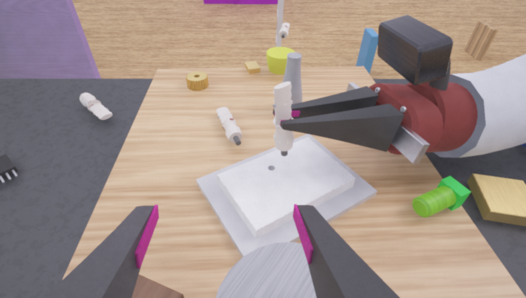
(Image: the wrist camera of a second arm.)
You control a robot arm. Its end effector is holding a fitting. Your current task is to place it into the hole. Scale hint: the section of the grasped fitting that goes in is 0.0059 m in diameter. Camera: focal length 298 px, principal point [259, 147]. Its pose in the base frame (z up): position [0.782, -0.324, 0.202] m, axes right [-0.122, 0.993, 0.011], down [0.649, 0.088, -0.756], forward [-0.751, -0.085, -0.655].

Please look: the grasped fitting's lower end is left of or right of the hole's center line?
Right

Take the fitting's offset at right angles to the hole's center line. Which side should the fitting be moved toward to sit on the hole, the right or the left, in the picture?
left

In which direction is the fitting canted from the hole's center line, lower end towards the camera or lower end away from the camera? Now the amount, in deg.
Away, 2°

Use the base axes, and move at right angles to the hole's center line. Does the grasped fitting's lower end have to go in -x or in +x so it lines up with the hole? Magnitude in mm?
-x, 1 mm

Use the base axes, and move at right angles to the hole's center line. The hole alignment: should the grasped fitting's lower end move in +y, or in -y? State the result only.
-y

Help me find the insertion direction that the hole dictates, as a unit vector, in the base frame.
[0.00, 0.00, -1.00]

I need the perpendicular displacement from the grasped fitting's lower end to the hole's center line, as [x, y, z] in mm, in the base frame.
[-1.0, -10.1, 0.0]

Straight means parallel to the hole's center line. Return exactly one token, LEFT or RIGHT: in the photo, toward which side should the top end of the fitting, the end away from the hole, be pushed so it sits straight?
RIGHT

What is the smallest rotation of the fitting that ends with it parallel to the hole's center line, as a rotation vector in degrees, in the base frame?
[-5, -2, 0]

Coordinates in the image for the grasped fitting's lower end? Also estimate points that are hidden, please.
[284, 154]

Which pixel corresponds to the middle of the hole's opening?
[271, 167]

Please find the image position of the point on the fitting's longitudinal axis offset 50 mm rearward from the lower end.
[282, 103]

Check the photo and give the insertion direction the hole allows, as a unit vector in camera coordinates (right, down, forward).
[-0.01, 0.76, 0.66]

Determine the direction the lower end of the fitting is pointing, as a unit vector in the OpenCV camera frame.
[0.08, 0.74, 0.67]

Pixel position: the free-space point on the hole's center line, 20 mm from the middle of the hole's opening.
[272, 150]

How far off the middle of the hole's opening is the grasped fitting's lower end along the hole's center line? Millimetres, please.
19 mm

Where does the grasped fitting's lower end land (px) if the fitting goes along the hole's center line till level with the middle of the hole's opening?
[282, 169]

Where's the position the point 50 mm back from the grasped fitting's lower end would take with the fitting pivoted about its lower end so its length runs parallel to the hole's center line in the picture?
[288, 102]
